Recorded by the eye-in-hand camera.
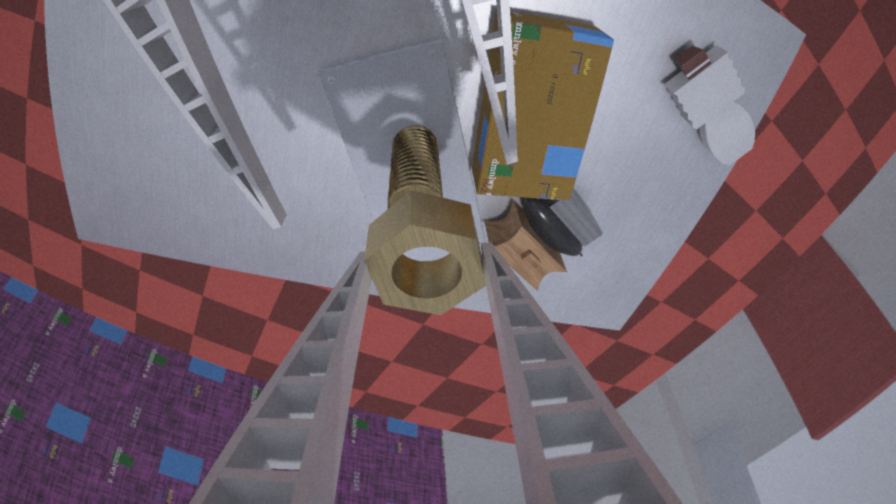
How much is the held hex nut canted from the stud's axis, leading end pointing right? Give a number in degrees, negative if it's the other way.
0.9
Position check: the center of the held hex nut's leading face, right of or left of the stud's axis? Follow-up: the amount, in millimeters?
Right, 3.8 mm
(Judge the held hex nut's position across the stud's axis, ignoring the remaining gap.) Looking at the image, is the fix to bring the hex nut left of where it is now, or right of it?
The fix is to bring it left.
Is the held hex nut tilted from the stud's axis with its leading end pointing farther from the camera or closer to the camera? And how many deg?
Closer, 0.1°
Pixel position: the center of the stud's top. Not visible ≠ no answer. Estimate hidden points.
(415, 208)
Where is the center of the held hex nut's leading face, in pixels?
(426, 237)
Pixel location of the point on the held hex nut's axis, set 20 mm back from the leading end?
(426, 273)
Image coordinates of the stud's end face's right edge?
(441, 208)
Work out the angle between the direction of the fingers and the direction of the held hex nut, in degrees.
14.2°
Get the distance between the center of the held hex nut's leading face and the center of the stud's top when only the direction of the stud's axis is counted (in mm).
19.6 mm
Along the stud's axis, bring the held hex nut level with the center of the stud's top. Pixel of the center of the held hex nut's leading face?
(424, 207)
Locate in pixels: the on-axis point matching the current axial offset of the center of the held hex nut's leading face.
(416, 238)
